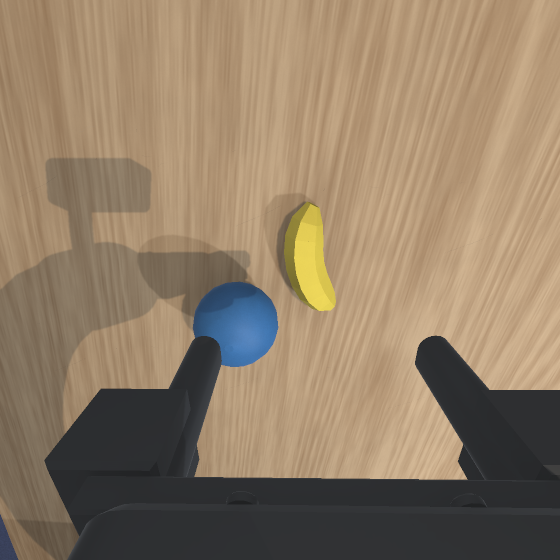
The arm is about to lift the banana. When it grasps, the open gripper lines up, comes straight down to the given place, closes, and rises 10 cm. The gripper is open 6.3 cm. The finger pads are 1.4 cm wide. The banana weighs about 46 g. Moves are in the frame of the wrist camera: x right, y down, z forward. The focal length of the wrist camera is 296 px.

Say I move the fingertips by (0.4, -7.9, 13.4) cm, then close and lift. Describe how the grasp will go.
It slips out as the fingers close.

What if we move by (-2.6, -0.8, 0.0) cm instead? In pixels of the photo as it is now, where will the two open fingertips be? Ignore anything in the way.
(142, 327) and (334, 327)

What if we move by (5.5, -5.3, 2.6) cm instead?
(365, 209) and (520, 207)
